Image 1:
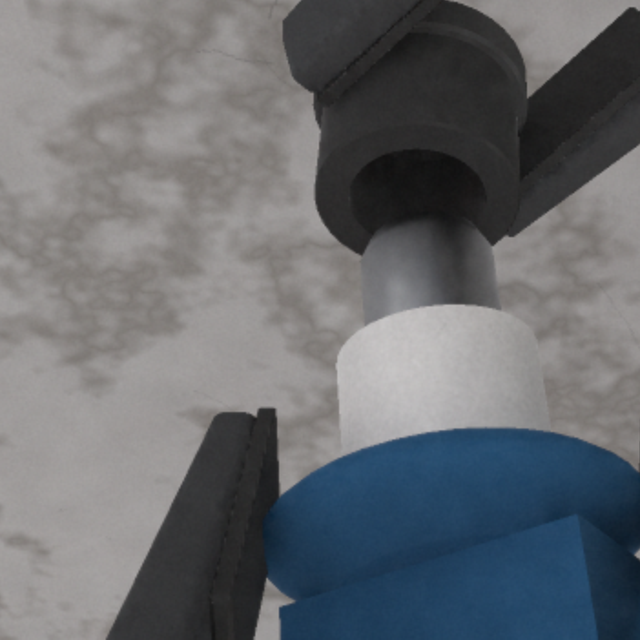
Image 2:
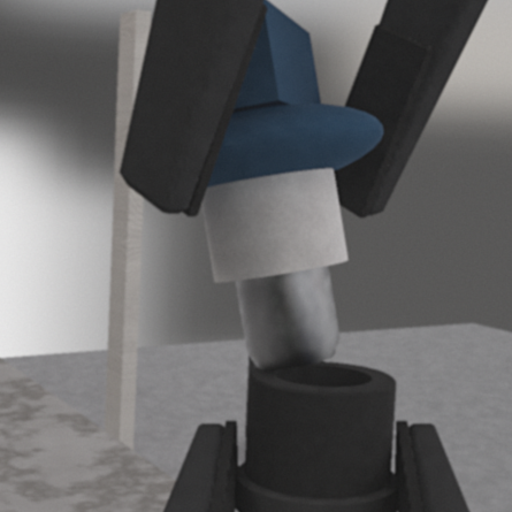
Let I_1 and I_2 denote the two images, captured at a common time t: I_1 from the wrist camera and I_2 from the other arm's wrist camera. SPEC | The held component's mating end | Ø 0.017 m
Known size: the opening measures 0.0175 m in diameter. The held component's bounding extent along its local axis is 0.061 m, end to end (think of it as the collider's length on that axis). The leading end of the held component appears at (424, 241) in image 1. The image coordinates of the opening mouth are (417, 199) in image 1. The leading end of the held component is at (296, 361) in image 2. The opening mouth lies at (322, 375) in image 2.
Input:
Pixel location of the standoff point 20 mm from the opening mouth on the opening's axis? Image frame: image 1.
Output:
(414, 320)
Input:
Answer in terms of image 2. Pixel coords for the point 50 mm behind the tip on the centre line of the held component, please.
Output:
(251, 88)
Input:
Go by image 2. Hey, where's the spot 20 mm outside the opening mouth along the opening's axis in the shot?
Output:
(329, 263)
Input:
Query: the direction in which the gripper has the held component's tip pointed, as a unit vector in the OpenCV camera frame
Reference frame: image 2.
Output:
[0.16, 0.99, 0.01]
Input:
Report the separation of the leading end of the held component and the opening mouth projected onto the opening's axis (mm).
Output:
1.7 mm
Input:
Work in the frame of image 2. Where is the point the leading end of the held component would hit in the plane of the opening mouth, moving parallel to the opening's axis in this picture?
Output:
(295, 370)
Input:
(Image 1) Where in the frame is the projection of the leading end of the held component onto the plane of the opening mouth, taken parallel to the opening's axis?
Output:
(424, 232)
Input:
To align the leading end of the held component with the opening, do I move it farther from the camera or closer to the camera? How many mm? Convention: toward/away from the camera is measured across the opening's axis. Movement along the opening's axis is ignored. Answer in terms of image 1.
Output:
Closer, 5.8 mm
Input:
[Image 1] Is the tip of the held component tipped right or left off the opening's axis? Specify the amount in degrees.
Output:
Left, 7°
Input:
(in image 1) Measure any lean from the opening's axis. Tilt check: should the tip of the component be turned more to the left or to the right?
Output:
right
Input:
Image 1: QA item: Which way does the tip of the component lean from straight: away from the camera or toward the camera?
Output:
The tip leans 11° toward the camera.
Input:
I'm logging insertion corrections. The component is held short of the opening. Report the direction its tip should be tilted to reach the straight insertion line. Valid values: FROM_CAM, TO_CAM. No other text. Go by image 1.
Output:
FROM_CAM
